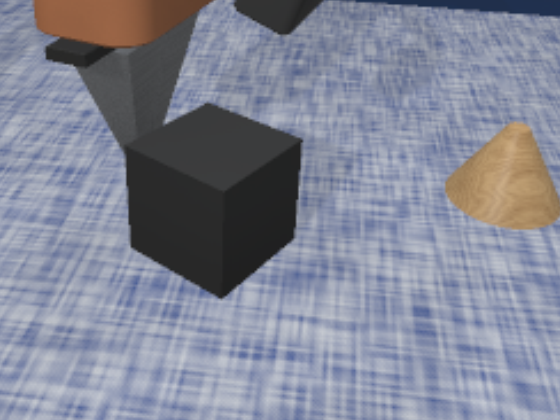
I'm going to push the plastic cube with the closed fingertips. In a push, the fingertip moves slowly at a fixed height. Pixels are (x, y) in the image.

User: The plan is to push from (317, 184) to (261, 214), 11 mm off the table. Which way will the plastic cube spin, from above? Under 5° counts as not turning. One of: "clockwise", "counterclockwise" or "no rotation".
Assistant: clockwise
